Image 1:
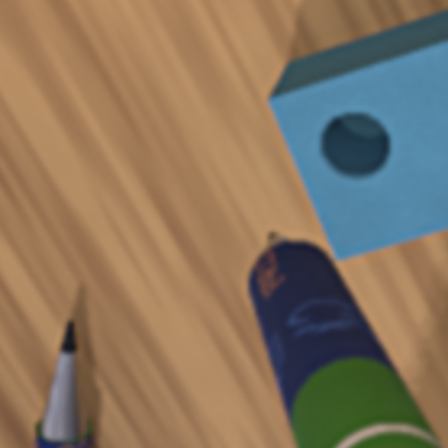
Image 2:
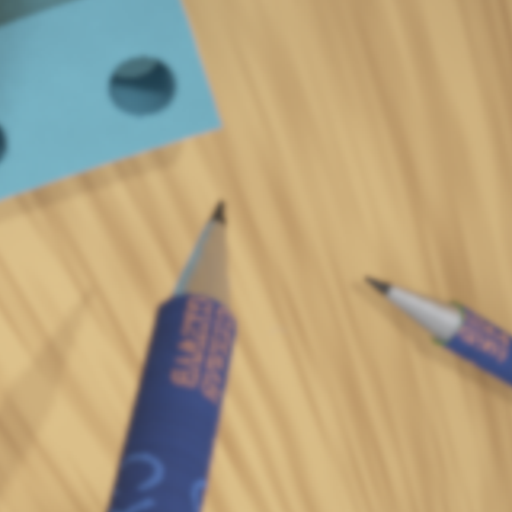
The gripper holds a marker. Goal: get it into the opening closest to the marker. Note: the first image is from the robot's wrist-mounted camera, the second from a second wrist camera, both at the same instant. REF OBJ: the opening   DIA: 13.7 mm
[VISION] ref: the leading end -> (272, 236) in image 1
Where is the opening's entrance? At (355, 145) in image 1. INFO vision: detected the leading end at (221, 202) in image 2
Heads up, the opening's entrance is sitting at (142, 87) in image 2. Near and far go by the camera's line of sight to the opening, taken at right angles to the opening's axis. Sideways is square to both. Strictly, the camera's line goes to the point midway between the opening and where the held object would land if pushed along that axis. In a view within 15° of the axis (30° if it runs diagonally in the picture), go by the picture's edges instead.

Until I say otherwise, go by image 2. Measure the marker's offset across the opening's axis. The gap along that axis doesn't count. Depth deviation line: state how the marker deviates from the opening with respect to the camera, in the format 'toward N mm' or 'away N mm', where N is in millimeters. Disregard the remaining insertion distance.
away 4.7 mm
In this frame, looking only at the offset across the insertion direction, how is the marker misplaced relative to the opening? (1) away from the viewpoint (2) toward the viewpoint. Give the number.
1
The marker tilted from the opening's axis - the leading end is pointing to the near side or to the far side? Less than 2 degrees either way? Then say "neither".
near side
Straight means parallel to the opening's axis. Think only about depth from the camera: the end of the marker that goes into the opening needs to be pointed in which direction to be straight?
Away from the camera
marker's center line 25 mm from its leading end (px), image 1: (290, 276)
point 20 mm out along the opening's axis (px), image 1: (342, 187)
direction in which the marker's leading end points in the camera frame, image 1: [-0.22, -0.16, 0.96]
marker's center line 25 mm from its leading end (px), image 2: (199, 304)
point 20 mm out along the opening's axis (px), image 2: (155, 129)
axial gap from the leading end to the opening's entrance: 44.8 mm
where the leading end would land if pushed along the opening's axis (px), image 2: (181, 96)
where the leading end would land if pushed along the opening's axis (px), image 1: (314, 134)
